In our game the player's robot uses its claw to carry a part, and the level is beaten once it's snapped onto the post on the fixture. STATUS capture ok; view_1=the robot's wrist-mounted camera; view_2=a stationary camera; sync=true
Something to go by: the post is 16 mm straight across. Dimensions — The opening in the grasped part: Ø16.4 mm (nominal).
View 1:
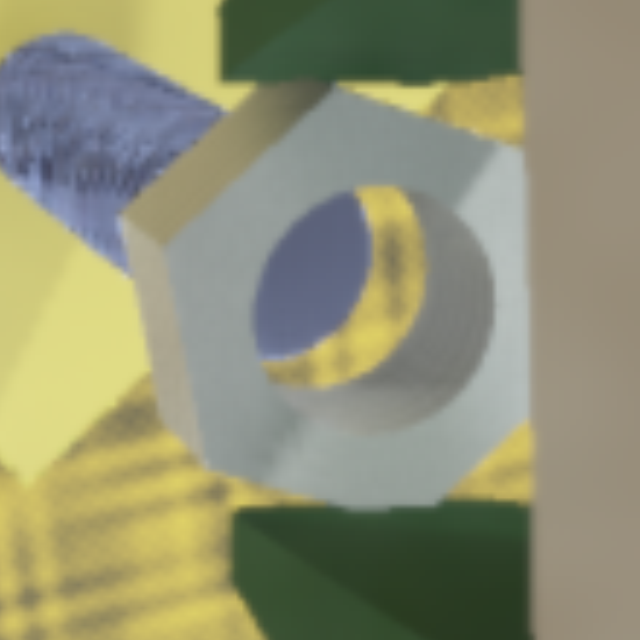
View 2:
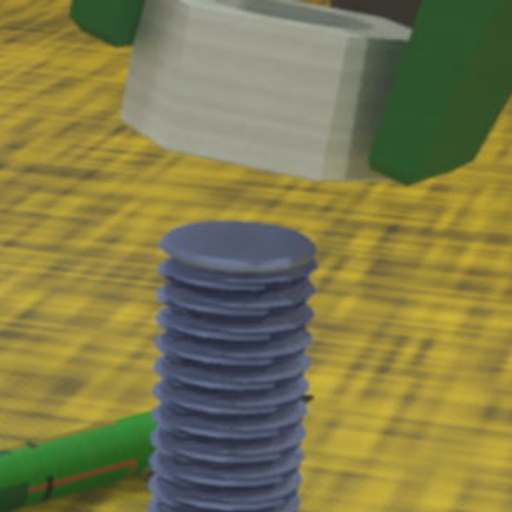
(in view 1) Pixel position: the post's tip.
(280, 262)
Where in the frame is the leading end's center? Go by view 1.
(315, 272)
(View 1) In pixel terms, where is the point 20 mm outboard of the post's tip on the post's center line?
(397, 341)
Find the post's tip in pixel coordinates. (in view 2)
(239, 239)
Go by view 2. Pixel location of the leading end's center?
(264, 151)
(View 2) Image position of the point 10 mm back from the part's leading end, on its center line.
(284, 49)
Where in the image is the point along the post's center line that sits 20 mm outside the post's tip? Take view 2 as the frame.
(250, 38)
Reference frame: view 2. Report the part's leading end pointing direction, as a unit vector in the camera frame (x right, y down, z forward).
[-0.17, 0.95, 0.27]
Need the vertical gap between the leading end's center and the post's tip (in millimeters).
9.0
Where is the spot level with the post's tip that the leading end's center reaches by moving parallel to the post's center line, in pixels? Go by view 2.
(259, 239)
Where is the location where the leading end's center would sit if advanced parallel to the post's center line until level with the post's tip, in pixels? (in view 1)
(266, 240)
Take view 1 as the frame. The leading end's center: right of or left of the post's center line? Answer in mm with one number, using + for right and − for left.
-1.1
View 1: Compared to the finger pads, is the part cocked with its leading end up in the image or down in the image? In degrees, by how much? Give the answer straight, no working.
12° up
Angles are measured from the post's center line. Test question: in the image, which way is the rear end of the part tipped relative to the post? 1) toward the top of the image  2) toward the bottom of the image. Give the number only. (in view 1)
1
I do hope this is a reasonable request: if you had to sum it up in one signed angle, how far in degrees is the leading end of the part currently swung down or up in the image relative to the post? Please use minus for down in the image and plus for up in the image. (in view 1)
-5°
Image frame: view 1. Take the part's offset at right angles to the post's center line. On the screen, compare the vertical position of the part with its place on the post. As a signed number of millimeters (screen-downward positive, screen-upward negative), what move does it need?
+1.8 mm
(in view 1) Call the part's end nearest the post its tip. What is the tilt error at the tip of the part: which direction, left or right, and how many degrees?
Right, 7°
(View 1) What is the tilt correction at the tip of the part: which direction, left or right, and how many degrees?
Left, 7°
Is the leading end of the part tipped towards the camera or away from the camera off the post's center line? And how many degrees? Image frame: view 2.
5° towards
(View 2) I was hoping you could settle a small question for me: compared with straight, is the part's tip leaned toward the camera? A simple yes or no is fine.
Yes
